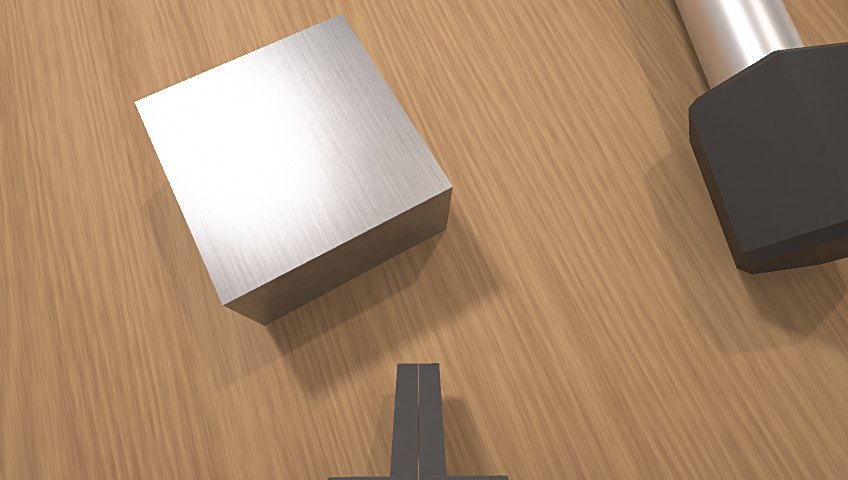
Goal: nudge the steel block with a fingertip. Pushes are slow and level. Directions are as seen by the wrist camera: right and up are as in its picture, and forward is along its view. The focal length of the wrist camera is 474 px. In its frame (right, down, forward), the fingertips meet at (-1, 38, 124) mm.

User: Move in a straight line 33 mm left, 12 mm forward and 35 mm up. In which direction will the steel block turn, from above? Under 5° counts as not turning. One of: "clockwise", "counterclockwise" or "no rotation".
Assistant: clockwise

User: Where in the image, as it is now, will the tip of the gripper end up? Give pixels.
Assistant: (302, 248)
